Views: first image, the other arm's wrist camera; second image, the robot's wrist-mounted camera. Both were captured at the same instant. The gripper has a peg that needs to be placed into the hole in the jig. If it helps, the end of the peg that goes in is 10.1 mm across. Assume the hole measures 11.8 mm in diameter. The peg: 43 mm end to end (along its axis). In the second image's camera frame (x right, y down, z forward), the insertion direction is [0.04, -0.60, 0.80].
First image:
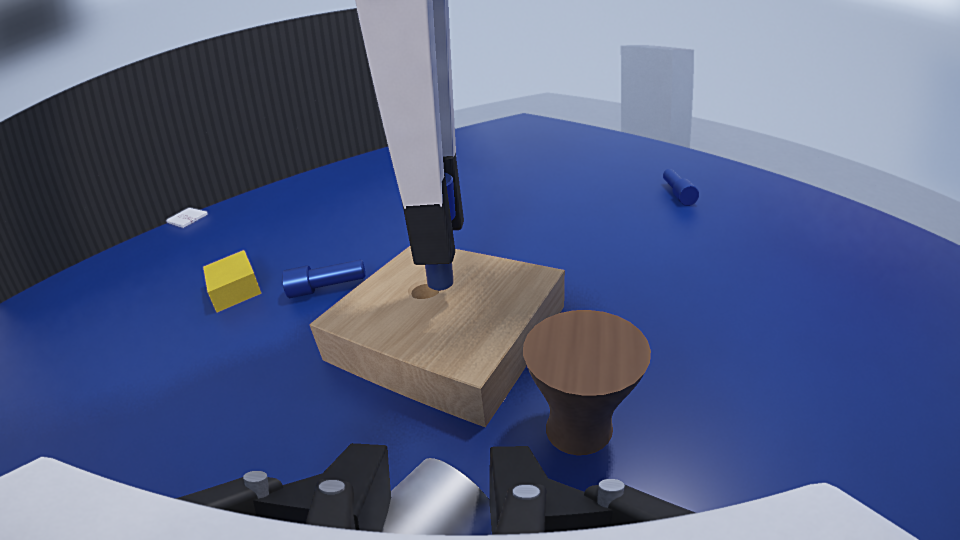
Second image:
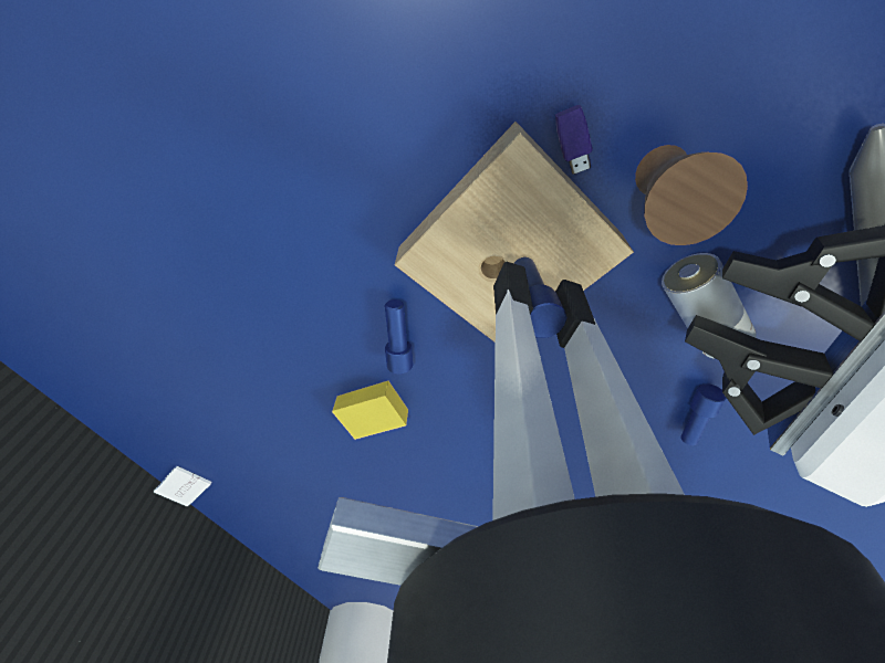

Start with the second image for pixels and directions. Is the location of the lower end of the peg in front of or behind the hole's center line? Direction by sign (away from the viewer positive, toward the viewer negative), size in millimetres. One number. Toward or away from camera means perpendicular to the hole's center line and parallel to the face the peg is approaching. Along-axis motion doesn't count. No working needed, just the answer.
-3.3

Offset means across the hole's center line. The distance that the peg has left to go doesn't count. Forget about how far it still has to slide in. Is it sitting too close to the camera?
Yes

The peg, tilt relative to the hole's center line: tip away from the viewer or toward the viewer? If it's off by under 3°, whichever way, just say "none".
none

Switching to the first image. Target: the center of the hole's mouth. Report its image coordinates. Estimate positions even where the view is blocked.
(424, 289)

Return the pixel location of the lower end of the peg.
(440, 284)

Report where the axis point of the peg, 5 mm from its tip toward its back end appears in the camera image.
(439, 273)

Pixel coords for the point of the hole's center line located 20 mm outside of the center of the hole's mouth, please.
(417, 246)

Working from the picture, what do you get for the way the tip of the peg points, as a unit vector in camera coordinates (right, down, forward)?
[0.04, 0.82, 0.58]

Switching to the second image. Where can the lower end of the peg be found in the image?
(523, 266)

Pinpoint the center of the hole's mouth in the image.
(493, 268)

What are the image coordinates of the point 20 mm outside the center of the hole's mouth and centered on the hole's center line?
(496, 292)

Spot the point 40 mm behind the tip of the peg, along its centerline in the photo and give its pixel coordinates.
(544, 317)

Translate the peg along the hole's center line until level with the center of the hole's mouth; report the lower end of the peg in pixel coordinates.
(521, 257)

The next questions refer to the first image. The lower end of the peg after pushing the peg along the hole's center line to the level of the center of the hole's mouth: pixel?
(443, 302)
